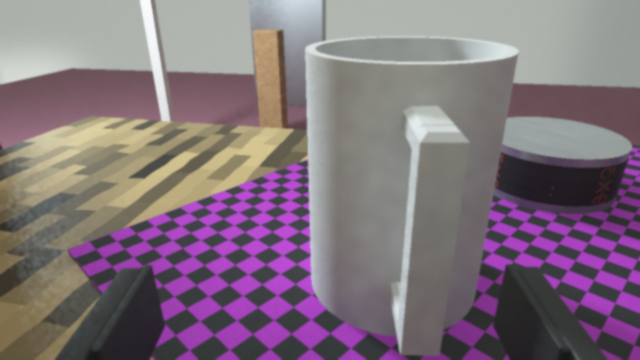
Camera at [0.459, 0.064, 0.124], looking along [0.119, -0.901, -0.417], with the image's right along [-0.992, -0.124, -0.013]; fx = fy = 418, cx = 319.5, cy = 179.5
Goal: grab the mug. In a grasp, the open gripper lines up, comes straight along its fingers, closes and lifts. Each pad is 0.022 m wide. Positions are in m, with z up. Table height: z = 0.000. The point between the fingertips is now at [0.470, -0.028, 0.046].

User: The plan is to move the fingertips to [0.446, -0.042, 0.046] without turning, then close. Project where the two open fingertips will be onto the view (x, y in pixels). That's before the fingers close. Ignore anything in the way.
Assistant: [254, 271] and [568, 270]

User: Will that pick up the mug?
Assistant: Yes.

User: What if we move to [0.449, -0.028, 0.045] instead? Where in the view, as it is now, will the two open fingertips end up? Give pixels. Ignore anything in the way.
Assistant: [229, 303] and [575, 302]

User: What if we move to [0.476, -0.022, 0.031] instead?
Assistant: [138, 348] and [472, 348]
